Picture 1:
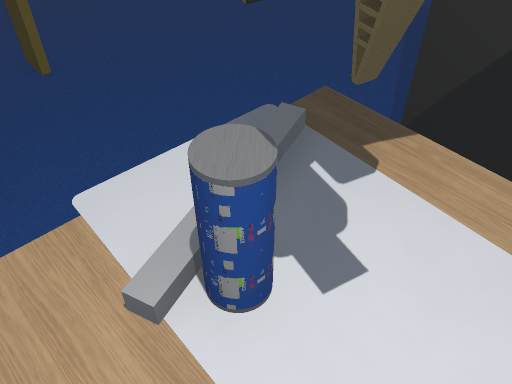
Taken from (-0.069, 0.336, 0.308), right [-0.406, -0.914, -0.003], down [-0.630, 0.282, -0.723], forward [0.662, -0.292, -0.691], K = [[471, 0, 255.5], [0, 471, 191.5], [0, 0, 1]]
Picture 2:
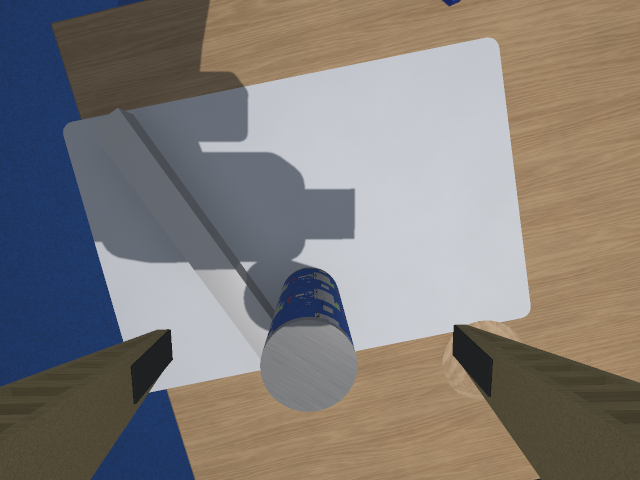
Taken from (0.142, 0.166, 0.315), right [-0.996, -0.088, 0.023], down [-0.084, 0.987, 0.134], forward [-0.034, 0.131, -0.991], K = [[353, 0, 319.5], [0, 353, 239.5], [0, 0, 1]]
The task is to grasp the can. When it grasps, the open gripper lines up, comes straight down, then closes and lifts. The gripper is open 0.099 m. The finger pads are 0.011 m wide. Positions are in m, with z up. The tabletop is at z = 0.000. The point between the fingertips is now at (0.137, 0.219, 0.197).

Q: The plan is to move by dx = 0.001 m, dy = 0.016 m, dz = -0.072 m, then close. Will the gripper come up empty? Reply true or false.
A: true

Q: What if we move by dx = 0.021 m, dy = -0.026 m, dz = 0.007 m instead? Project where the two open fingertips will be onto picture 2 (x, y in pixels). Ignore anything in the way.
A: (100, 270) and (408, 266)

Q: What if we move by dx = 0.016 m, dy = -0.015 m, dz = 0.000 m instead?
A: (127, 300) and (414, 296)
